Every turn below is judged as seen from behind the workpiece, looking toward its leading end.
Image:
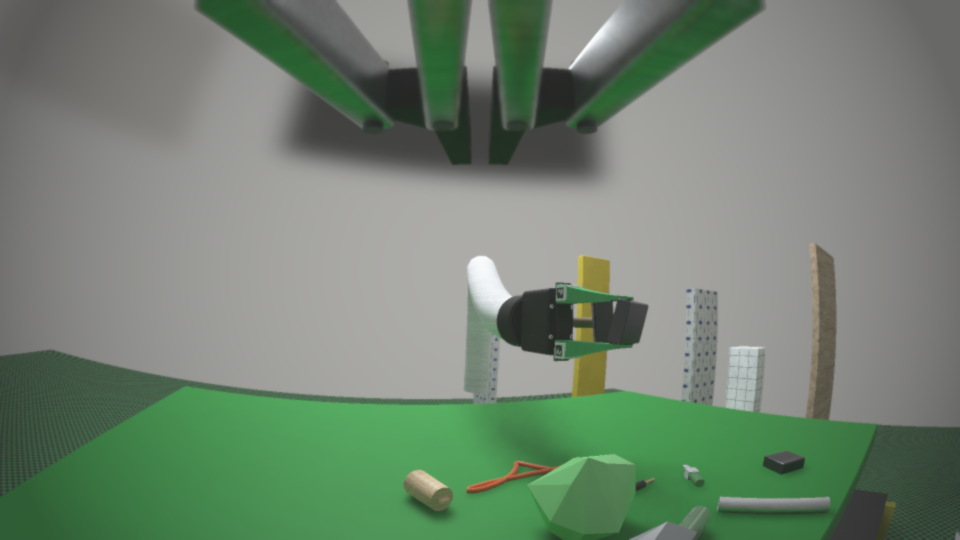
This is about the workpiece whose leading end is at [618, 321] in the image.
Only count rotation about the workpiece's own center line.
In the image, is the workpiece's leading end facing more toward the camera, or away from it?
Toward
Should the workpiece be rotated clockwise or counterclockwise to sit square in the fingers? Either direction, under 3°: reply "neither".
Clockwise
